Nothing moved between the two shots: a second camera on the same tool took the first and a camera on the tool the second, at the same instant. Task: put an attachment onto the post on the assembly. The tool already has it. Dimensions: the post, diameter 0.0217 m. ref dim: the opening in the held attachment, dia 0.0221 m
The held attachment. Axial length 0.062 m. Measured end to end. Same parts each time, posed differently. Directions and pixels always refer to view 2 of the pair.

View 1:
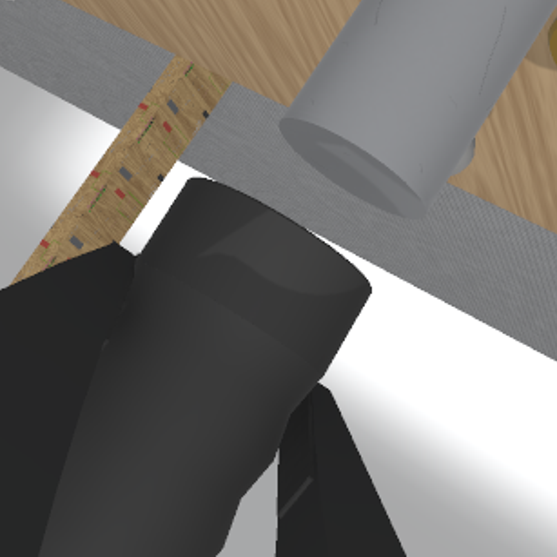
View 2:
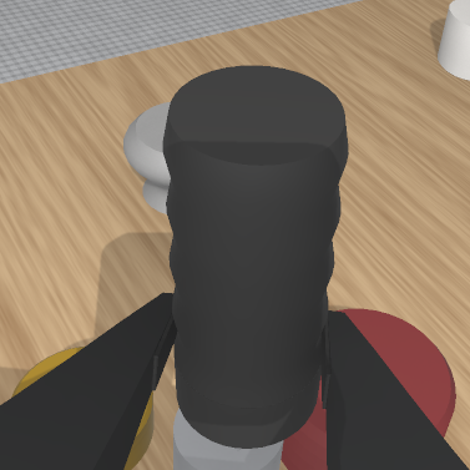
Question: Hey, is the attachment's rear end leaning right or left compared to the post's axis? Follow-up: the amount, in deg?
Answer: 1.9° left

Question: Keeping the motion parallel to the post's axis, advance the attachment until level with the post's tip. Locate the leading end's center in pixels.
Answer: (244, 422)

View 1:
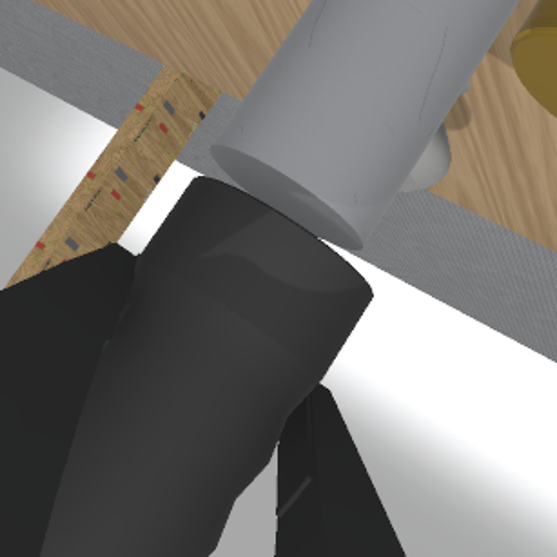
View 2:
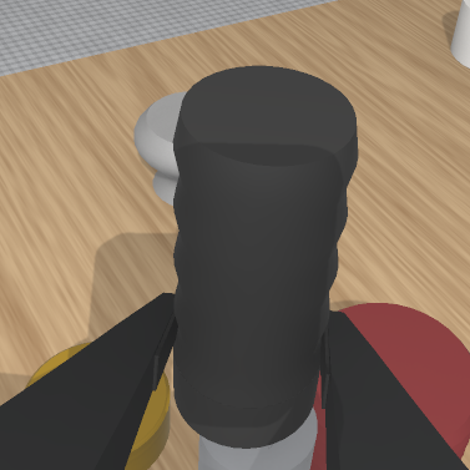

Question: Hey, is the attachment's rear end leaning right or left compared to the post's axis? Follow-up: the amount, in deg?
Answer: 0.0°

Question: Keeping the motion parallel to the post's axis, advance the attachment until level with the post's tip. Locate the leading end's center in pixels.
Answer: (244, 395)

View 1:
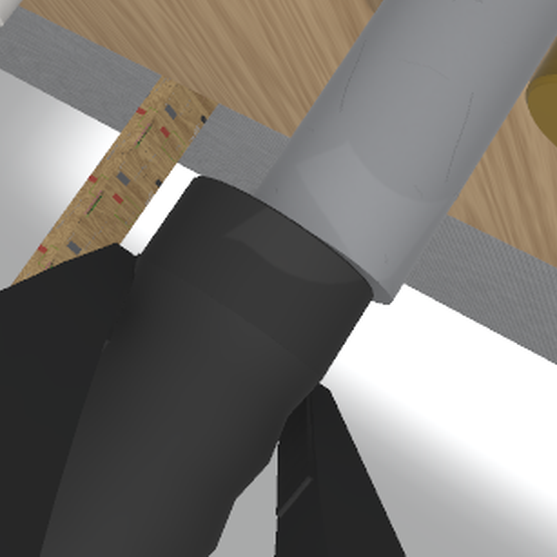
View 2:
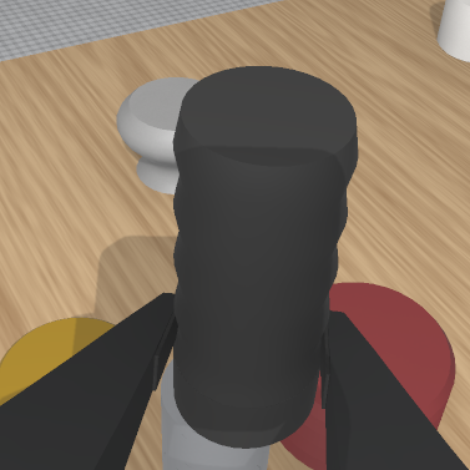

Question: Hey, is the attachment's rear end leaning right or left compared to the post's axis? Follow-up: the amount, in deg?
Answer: 0.0°

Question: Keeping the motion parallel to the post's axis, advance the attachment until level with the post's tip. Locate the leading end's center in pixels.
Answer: (245, 387)

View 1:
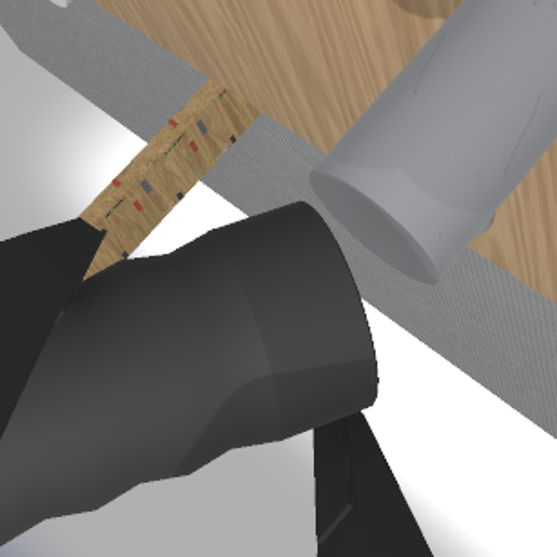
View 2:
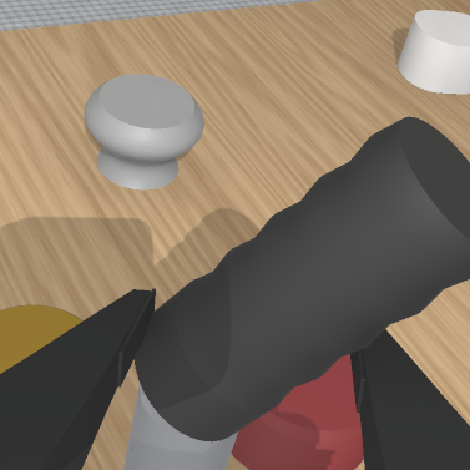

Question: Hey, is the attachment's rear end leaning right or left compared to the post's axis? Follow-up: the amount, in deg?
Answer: 29.3° right

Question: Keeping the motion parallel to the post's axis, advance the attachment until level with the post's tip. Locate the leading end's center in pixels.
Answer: (184, 408)

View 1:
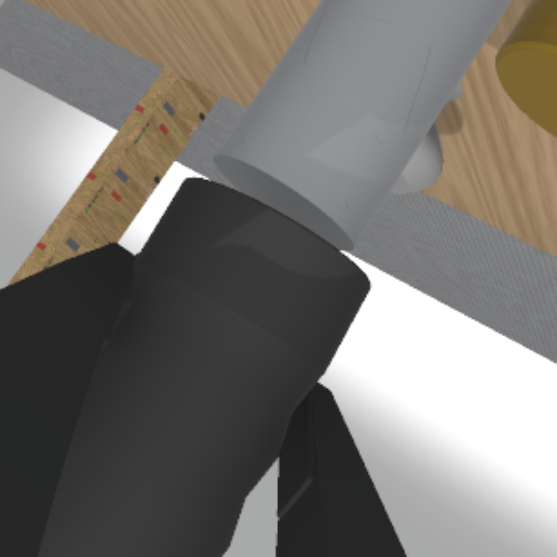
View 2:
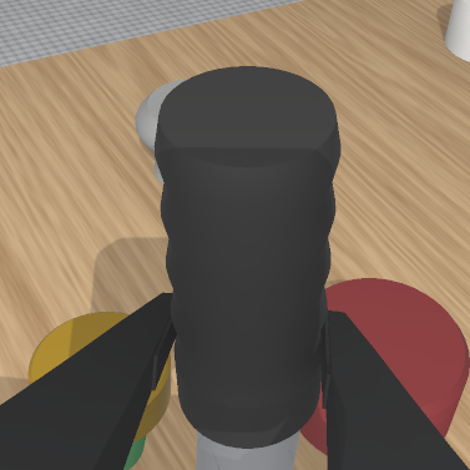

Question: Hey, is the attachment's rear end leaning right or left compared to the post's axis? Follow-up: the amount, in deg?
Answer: 3.4° left

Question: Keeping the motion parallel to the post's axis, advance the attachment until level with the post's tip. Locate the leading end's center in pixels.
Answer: (248, 400)
